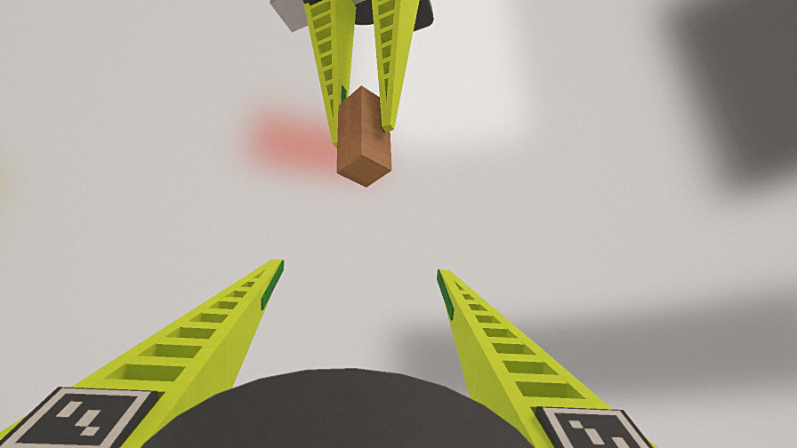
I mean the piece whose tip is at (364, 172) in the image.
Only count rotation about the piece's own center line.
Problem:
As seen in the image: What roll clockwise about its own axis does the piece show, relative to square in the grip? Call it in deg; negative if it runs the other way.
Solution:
-22

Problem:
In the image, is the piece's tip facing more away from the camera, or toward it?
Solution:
toward

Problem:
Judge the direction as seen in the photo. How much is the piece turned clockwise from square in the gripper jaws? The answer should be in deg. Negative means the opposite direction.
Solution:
-22
